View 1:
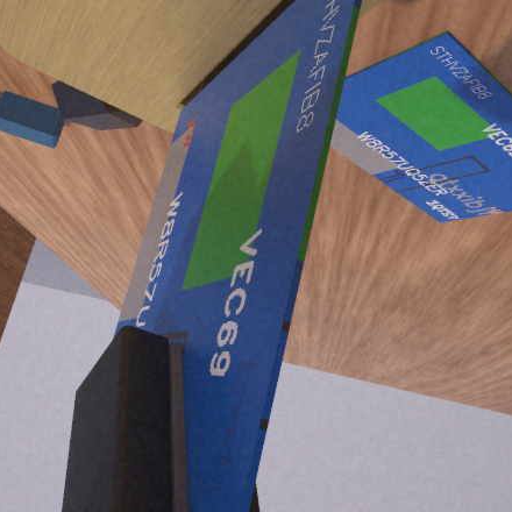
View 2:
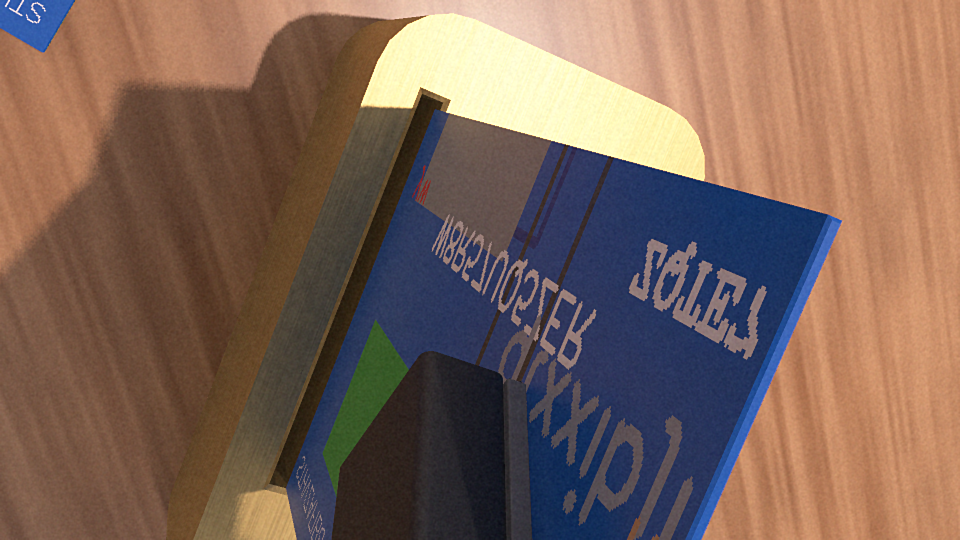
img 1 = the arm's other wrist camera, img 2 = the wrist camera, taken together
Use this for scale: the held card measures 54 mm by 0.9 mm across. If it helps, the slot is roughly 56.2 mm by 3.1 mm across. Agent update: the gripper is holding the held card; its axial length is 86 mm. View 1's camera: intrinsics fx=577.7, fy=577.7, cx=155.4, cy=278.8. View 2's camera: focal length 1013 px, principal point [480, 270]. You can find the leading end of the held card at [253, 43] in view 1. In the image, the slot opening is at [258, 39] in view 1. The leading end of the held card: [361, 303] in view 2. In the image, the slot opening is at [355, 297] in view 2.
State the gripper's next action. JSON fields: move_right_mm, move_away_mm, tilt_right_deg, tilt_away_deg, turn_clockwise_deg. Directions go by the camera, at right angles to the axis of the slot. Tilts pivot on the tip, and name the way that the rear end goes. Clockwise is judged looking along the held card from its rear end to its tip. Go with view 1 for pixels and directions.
{"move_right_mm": 0.6, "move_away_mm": 0.5, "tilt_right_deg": 0, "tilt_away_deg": 0, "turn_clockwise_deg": 0}
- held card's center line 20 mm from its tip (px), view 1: [223, 153]
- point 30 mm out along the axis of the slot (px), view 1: [213, 207]
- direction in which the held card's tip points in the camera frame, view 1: [0.27, -0.93, 0.24]
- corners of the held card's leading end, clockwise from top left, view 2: [430, 119], [437, 121], [295, 479], [289, 478]
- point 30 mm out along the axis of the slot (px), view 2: [399, 365]
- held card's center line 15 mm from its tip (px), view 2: [381, 333]
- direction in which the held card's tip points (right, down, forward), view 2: [-0.27, -0.21, 0.94]
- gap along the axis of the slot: 0.13 cm
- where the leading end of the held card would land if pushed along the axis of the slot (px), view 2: [360, 300]
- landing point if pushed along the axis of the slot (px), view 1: [255, 36]
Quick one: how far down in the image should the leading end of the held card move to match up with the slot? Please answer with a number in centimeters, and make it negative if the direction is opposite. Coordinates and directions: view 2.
-0.05
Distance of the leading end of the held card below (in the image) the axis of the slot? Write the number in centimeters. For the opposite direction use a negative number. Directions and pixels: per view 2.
0.05
